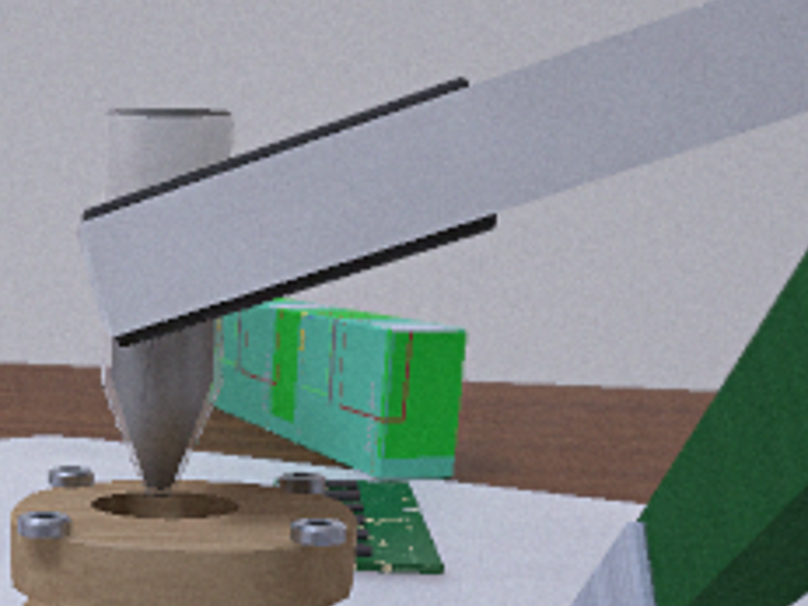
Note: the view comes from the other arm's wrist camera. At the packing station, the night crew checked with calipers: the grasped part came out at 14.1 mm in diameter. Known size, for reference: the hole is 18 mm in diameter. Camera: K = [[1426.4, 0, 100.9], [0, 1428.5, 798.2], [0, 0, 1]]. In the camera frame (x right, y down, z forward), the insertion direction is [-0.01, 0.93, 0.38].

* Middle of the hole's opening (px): (165, 504)
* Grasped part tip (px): (158, 494)
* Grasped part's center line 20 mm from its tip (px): (163, 320)
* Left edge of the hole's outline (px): (90, 503)
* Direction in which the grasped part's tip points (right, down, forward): [-0.01, 0.93, 0.38]
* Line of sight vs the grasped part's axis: 79.9°
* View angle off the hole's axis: 79.6°
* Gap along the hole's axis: 1.1 mm
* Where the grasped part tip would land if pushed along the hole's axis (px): (158, 503)
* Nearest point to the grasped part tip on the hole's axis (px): (165, 495)

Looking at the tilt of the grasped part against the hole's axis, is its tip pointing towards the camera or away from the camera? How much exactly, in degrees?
0.0°

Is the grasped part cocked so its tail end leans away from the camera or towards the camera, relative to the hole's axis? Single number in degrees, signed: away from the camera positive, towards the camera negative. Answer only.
0.0

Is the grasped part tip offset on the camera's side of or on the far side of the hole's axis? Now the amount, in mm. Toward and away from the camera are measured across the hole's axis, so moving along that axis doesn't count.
Hard to tell from this view: somewhere between 6.0 mm to the camera's side and 4.0 mm to the far side. I'd look again from closer, or from another side.

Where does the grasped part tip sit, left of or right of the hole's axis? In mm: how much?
0.8 mm left

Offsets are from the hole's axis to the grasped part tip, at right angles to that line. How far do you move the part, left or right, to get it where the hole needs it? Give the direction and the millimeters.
0.8 mm right
